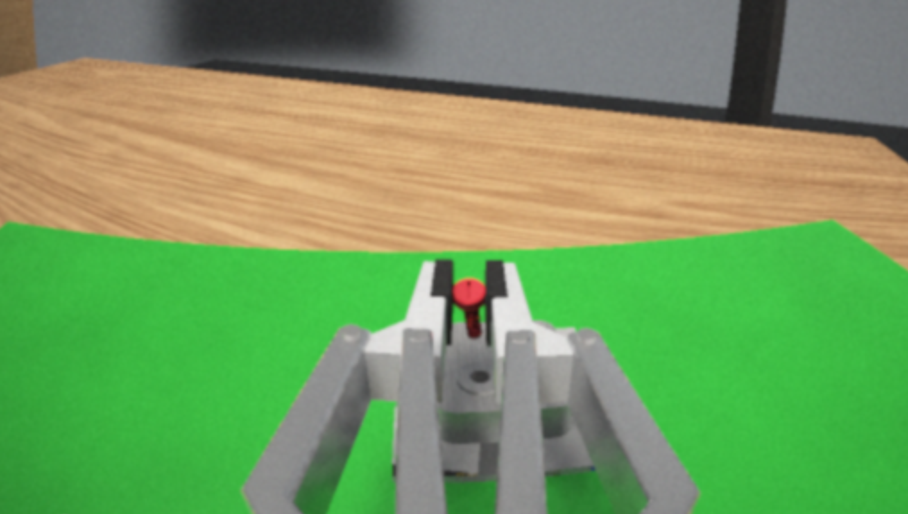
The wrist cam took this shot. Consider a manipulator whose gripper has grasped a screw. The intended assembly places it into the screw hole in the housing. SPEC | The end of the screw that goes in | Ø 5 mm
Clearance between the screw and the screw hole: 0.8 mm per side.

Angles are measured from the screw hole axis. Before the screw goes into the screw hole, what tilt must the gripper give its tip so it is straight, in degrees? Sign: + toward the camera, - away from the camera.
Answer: +17°
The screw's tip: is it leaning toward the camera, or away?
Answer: away
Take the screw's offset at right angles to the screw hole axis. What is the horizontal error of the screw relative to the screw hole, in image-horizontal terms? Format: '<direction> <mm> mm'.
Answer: left 2 mm
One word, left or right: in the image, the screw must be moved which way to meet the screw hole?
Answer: right
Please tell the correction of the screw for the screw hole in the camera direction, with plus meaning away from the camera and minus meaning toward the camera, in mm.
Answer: -2 mm
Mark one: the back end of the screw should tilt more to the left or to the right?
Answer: right
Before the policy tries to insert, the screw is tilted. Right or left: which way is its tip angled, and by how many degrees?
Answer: Right, 5 degrees
